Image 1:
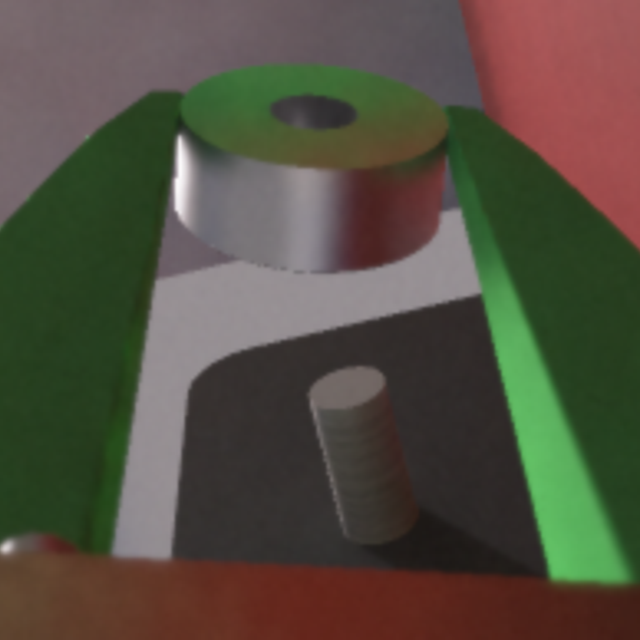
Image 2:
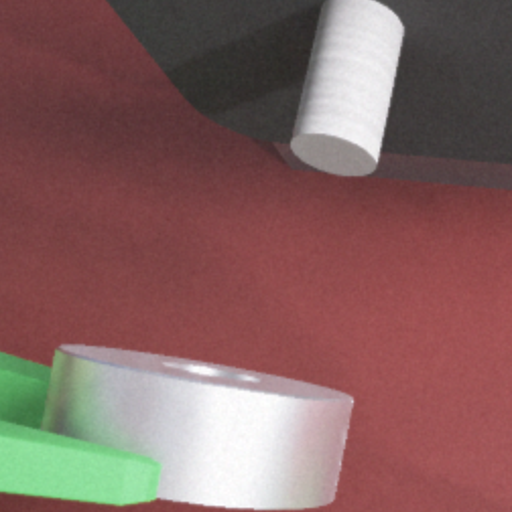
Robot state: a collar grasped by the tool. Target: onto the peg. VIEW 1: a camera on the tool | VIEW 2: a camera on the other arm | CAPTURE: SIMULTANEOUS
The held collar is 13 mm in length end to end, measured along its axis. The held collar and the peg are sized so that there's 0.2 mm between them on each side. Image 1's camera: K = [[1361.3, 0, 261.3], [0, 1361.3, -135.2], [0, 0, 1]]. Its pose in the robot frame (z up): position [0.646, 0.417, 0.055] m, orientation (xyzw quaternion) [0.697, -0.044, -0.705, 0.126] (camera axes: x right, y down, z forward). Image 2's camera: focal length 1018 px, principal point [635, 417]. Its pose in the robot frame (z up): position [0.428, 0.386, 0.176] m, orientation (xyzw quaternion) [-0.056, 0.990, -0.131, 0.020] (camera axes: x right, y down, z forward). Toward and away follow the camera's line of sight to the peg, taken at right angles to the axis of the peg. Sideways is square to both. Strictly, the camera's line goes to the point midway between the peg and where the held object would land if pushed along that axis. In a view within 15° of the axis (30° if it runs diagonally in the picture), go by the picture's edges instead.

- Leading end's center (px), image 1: [307, 207]
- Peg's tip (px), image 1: [346, 387]
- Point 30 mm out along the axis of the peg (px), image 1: [293, 175]
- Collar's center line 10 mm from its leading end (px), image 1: [312, 132]
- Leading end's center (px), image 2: [213, 372]
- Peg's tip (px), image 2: [334, 155]
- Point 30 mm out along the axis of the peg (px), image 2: [284, 386]
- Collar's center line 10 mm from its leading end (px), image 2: [197, 455]
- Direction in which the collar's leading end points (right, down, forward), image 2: [0.20, -0.98, -0.04]
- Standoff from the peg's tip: 29 mm
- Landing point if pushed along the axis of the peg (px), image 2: [264, 154]
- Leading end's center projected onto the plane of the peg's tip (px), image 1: [361, 422]
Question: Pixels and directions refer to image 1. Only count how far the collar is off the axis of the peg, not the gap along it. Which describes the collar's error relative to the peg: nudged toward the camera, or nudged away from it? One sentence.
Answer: It's nudged toward the camera.
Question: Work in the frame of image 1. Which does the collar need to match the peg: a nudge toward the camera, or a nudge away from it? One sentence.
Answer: It needs a nudge away from the camera.
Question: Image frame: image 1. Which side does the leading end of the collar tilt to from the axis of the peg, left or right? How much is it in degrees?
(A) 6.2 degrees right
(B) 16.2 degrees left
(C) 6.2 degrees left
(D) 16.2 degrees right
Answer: B
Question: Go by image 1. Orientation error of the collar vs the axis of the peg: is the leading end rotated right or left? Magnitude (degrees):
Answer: Left, 16.2 degrees
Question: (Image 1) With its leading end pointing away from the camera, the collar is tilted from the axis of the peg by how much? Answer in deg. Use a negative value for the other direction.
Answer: 6.7
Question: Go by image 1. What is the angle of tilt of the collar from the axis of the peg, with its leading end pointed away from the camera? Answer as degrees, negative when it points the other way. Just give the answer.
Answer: 6.7
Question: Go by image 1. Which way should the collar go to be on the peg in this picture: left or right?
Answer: left
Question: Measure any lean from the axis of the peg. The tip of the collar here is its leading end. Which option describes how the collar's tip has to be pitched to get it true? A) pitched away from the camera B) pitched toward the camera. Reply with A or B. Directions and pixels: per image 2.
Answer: A
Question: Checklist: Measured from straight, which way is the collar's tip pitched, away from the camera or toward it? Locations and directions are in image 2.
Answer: The tip is pitched 17.5° toward the camera.
